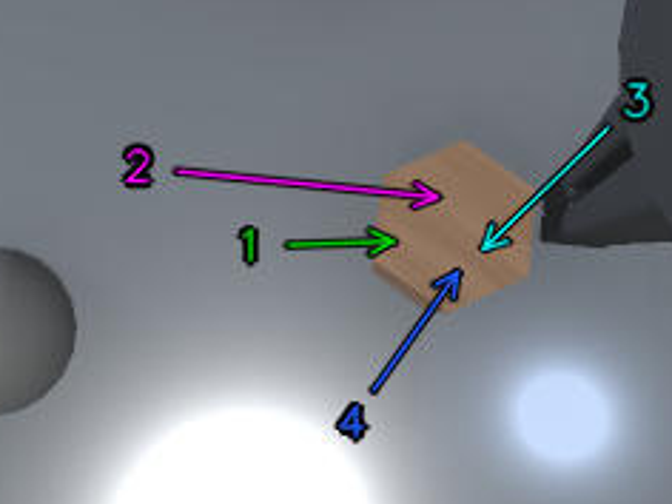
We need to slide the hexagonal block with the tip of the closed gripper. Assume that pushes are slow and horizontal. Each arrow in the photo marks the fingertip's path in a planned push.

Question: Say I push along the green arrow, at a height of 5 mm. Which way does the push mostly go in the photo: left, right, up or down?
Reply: right

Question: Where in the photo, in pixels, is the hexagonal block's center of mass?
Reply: [445, 234]

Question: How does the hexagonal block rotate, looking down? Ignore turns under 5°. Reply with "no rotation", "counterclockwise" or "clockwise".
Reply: no rotation
